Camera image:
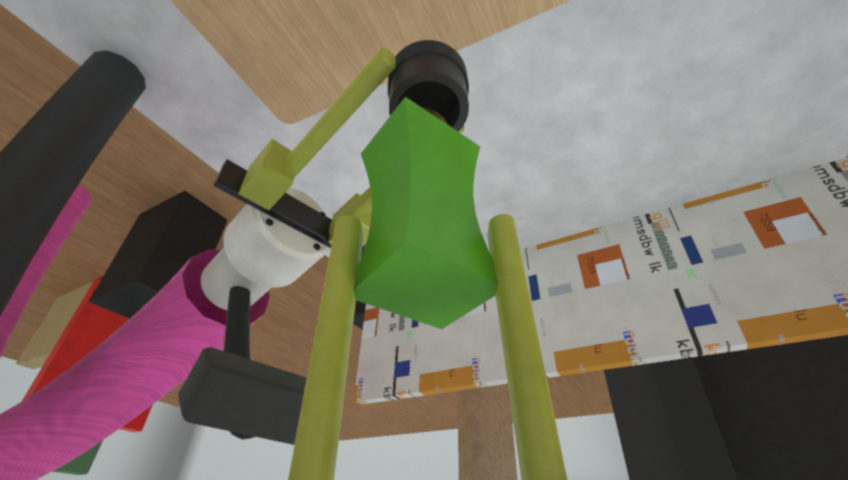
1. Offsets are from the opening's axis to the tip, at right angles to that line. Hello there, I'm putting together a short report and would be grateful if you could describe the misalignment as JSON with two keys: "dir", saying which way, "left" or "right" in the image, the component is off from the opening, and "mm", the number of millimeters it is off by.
{"dir": "left", "mm": 4.7}

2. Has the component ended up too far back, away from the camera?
Yes

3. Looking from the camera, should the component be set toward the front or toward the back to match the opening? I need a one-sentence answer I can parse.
It should be set toward the front.
